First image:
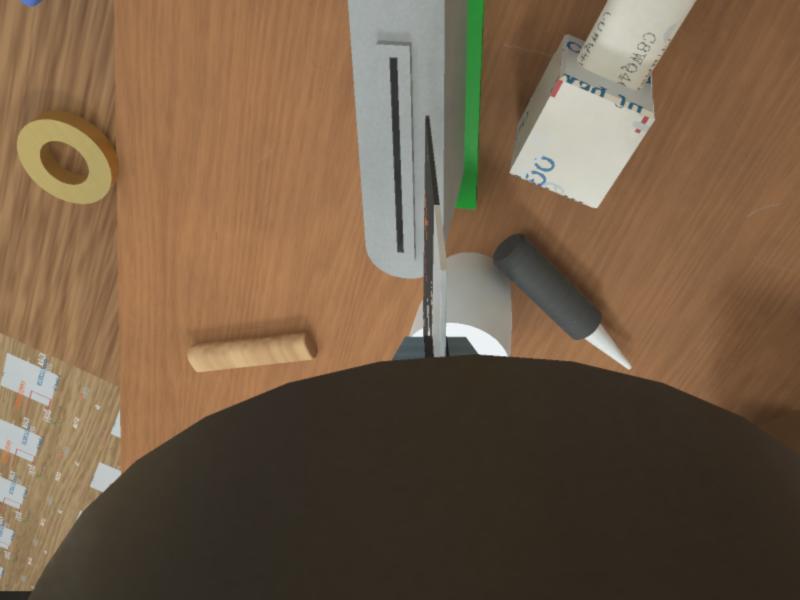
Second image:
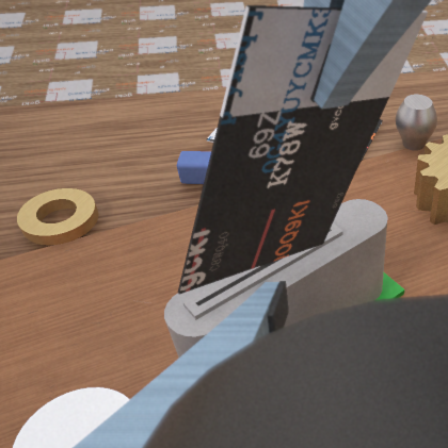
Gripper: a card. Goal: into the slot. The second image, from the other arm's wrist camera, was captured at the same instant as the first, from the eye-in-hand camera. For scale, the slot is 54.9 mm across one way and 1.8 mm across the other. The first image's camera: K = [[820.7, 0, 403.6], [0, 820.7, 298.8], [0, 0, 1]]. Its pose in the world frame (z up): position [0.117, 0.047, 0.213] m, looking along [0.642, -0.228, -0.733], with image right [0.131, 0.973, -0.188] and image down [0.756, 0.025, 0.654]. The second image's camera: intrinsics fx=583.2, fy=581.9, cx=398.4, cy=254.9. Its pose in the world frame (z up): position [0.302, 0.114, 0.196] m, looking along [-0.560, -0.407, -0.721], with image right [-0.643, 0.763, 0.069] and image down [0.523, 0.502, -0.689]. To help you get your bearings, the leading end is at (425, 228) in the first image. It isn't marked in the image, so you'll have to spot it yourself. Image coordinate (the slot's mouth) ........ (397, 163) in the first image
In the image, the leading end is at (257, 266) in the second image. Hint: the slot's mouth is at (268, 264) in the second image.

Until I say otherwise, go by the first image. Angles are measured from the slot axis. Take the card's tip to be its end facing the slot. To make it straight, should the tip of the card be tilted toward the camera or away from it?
The tip should be tilted 18° toward the camera.
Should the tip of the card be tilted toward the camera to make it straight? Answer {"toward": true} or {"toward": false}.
{"toward": true}
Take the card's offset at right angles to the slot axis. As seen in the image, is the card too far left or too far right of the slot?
Too far right
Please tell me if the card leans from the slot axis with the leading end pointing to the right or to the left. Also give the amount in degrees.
Left, 6°
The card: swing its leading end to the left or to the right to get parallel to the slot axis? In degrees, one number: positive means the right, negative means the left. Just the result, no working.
6
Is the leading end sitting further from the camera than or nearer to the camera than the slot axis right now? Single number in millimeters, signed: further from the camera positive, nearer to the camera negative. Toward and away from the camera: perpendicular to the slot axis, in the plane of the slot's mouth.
6.1
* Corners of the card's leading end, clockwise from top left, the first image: (425, 121), (429, 121), (426, 324), (422, 324)
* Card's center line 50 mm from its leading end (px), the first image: (432, 326)
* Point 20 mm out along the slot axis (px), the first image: (380, 211)
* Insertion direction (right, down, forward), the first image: [0.19, -0.65, 0.73]
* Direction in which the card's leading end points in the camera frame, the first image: [0.00, -0.43, 0.90]
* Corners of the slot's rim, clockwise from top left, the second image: (196, 302), (327, 228), (331, 230), (199, 305)
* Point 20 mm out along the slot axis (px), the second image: (262, 221)
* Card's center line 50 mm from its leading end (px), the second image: (303, 138)
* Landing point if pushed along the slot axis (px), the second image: (262, 292)
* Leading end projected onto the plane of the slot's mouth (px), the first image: (434, 197)
